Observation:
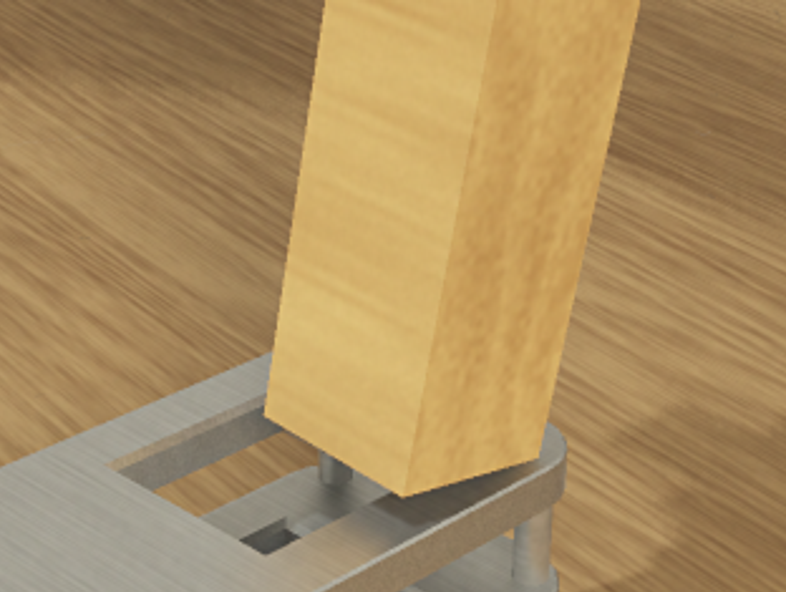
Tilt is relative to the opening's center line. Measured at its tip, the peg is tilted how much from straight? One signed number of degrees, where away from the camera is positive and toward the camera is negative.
-5°
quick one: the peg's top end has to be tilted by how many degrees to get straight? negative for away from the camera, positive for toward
+5°
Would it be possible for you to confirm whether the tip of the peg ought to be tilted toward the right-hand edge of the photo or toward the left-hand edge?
It ought to be tilted toward the right-hand edge.
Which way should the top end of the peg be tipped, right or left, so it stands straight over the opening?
It should be tipped left.
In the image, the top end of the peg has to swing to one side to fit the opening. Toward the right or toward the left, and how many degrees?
Toward the left, 10°
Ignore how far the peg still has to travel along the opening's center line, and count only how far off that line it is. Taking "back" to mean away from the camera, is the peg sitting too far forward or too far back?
too far back
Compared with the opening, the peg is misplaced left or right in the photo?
Right
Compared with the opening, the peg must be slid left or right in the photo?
Left
